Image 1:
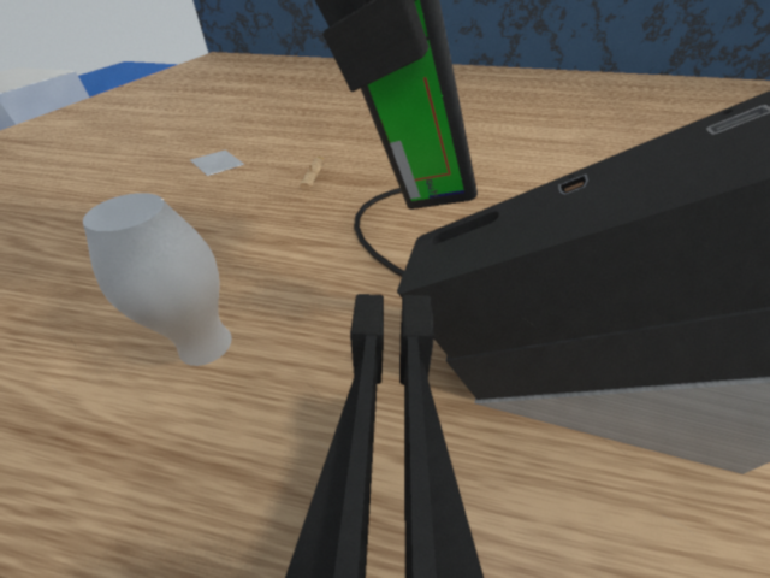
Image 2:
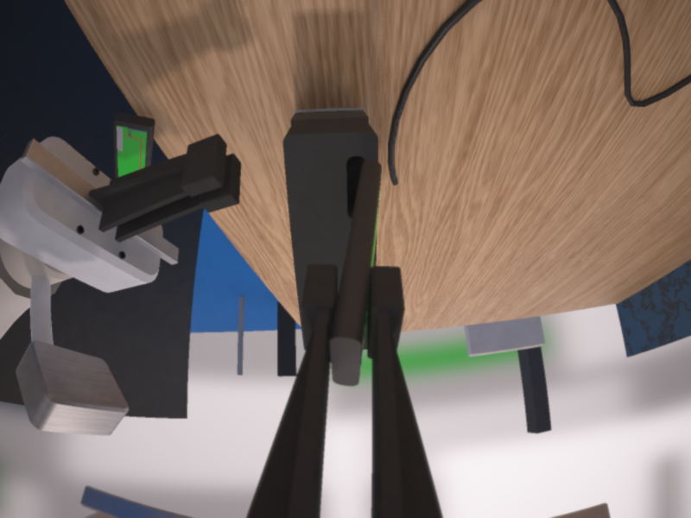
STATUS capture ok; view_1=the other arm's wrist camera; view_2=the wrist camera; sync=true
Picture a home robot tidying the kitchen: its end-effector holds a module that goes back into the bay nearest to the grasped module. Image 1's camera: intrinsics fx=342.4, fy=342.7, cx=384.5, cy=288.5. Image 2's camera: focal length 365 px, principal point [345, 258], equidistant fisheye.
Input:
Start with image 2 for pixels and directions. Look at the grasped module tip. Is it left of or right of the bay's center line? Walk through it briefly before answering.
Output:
Tip at [370, 190], bay at [356, 188]
Gap along the axis ≈ 15.8 mm
Pushed straight in, it lands at [367, 180]
Its miss has a component of 12.3 px right
Scale that way ≈ 2.0 px/mm
Offset = 12.3 / 2.0 = 6.2 mm
Answer: Right
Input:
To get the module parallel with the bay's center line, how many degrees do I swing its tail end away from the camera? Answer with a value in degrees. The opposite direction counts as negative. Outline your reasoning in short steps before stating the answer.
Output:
Tip at [370, 190]
50 mm back along its center line: [358, 273]
If it were straight, that would be at [386, 240]
The difference has a component of 28.9 px farther from the camera
At about 2.47 px/mm, that's 28.9 / 2.47 = 11.7 mm
Its tail end leans asin(11.7 / 50) = 14° that way, so its tip points closer to the camera
Answer: -14
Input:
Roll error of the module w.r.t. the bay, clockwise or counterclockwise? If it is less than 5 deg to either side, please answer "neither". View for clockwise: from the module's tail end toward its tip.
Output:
neither
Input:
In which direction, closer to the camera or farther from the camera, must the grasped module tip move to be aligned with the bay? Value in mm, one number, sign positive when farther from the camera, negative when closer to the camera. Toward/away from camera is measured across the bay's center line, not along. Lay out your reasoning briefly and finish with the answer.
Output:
Image 2: tip at [370, 190], bay at [356, 188]
Image 1: tip at [441, 199], bay at [463, 228]
Let g be the gap along the axis, d the offset away from image 2's camera, and s the offset to the right in image 2
s ≈ 6.1 mm
In image 2 it looks 2.4 mm out along the axis: 0.34 g + 0.94 d - 0.05 s = 2.4
In image 1 it looks 17.0 mm out along the axis: 0.9 g - 0.05 d + 0.44 s = 17.0
Solving: g = 15.8 mm, d = -2.8 mm
Answer: 2.8
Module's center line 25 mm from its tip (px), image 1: [426, 151]
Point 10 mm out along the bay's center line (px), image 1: [453, 211]
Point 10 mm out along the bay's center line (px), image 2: [358, 195]
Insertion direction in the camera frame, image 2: [-0.05, -0.50, 0.86]
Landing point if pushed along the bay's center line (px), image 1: [456, 225]
